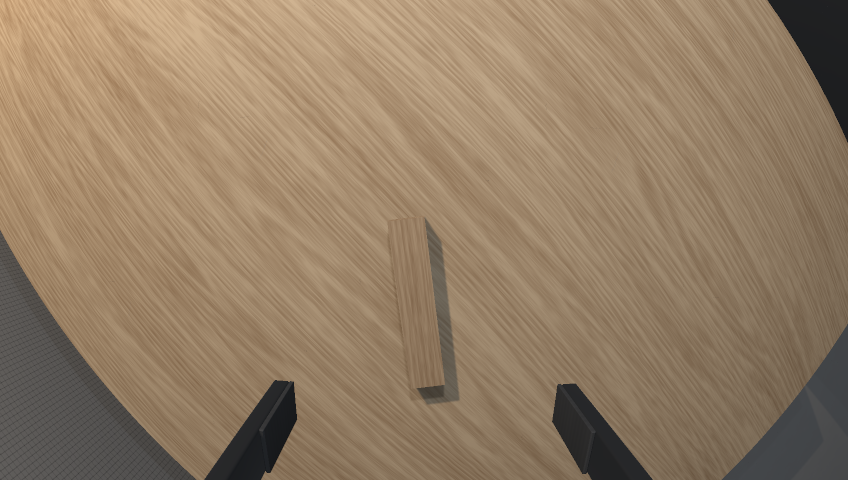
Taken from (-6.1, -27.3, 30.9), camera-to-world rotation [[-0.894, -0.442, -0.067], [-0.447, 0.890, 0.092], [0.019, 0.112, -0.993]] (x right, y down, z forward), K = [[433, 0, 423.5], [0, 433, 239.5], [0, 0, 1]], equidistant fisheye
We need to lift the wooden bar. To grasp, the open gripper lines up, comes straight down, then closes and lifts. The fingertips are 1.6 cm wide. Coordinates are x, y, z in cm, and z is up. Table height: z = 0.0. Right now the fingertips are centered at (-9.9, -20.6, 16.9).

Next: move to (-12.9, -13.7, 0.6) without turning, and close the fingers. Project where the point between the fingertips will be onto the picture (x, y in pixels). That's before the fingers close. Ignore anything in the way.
(416, 392)

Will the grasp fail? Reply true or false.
true

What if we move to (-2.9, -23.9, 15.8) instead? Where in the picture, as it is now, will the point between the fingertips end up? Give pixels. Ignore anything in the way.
(292, 237)

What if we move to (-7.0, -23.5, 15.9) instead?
(390, 297)
